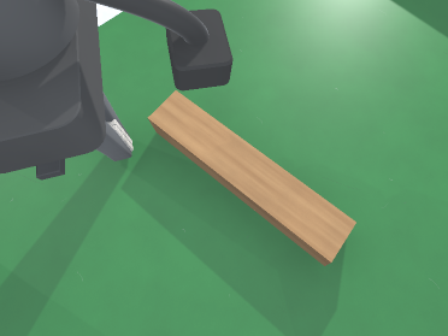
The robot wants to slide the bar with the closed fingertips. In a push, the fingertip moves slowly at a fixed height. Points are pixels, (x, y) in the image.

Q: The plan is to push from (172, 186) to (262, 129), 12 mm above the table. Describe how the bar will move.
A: It slides, and turns clockwise by about 40° (seen from above).

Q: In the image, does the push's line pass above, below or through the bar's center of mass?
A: Above it

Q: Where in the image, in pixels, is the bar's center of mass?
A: (245, 172)

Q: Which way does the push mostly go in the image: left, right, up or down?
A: right
